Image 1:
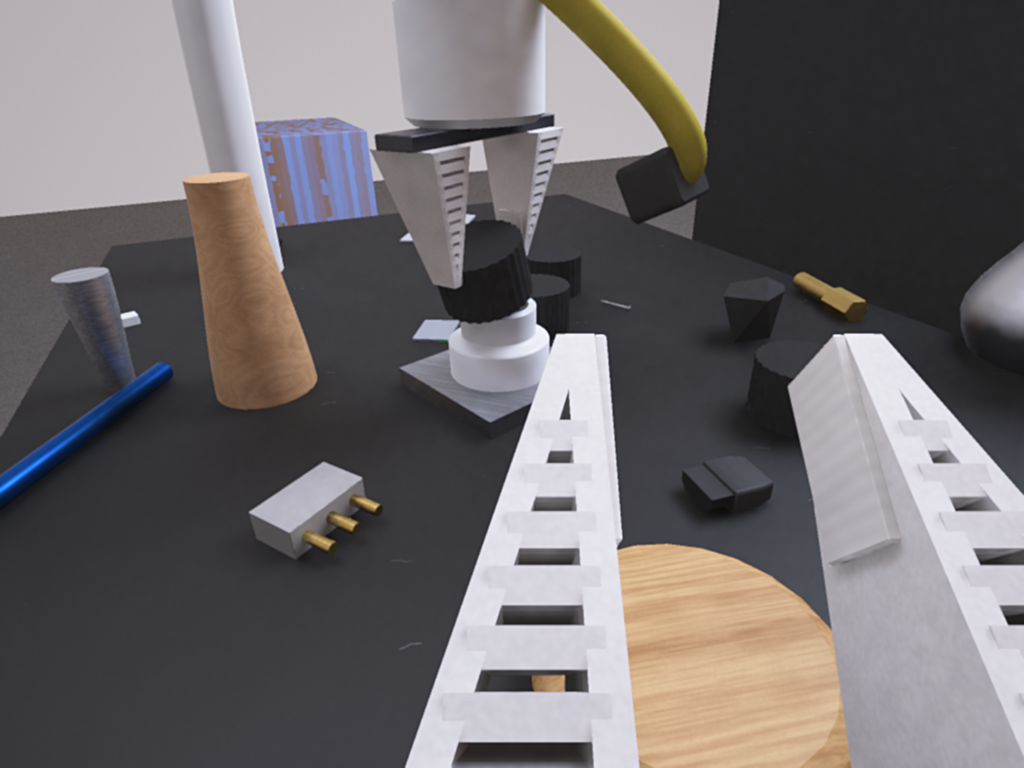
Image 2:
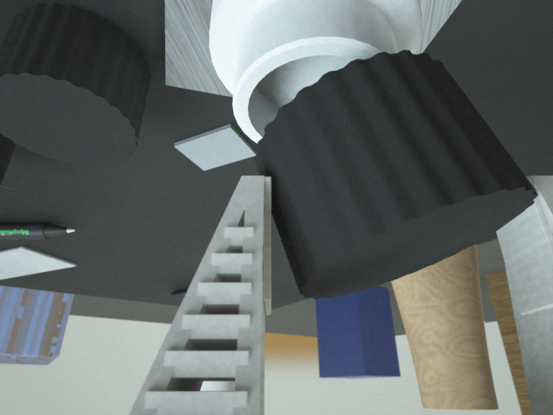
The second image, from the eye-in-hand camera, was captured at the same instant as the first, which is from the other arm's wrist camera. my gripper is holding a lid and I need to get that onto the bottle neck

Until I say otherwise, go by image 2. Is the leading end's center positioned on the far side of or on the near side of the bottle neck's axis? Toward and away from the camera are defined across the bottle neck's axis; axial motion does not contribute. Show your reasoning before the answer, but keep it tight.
Image 2: leading end at (350,136), bottle neck at (317,111)
Image 1: leading end at (488,295), bottle neck at (497,304)
Let g be the gap along the axis, d the offset away from image 2's camera, and s the offset to the right in image 2
s ≈ 7.2 mm
In image 2 it looks 6.1 mm out along the axis: 0.75 g + 0.66 d - 0.03 s = 6.1
In image 1 it looks -4.4 mm across the axis (right is positive): -0.91 d - 0.42 s = -4.4
Solving: g = 7.1 mm, d = 1.5 mm
Final answer: far side
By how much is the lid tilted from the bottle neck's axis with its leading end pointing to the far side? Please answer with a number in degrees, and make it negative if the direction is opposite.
-4
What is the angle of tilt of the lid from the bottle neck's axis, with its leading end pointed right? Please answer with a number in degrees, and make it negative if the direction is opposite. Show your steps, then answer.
Leading end at (350,136)
20 mm back along its center line: (389,211)
If it were straight, that would be at (360,215)
The difference has a component of 30.3 px right
At about 5.06 px/mm, that's 30.3 / 5.06 = 6.0 mm
Its rear end leans asin(6.0 / 20) = 17° that way, so its leading end points left
Final answer: -17
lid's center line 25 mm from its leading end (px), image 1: (476,252)
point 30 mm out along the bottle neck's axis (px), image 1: (495,247)
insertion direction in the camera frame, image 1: [0.03, 0.88, 0.48]
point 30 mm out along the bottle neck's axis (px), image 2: (324,228)
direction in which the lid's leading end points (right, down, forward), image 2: [-0.31, -0.85, 0.43]
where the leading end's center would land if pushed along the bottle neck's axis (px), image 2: (347,111)
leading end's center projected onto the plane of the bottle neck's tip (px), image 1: (489,308)
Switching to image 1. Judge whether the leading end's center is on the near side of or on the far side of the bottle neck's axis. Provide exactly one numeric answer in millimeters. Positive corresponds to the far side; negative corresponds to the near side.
-5.8
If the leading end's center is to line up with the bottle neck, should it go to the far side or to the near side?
far side
